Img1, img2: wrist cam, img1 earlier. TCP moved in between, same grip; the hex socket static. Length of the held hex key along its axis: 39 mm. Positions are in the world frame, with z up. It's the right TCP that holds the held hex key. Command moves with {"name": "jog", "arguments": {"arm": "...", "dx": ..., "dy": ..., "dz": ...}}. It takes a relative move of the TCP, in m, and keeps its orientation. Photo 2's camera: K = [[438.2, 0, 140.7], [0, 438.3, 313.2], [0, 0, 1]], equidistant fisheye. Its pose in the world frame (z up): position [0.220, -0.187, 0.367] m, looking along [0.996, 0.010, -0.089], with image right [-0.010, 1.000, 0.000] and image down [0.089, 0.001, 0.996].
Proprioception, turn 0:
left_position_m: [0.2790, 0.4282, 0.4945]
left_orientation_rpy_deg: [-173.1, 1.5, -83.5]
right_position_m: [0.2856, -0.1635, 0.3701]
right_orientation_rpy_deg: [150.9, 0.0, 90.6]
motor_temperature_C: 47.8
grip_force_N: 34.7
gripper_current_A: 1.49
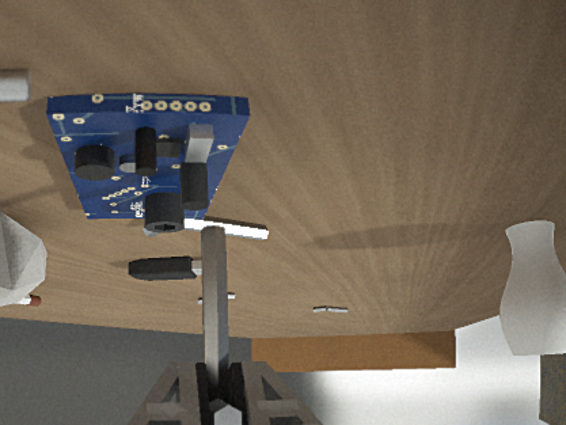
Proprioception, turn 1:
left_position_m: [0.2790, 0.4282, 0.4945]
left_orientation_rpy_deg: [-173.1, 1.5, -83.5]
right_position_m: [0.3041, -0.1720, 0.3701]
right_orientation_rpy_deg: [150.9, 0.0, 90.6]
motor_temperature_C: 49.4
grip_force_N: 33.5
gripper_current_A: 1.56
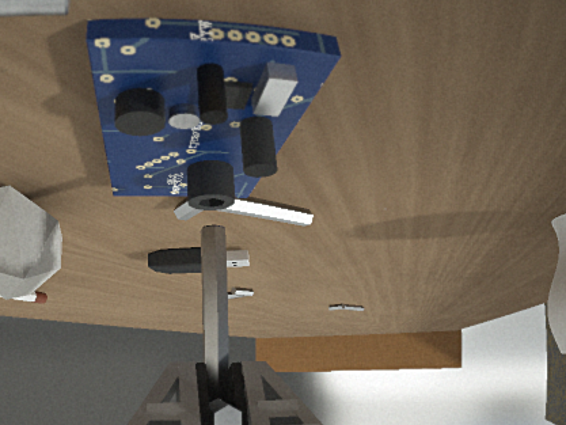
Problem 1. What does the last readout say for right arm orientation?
[150.9, 0.0, 90.6]
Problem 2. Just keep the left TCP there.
{"name": "jog", "arguments": {"arm": "left", "dx": 0.0000, "dy": 0.0000, "dz": 0.0000}}
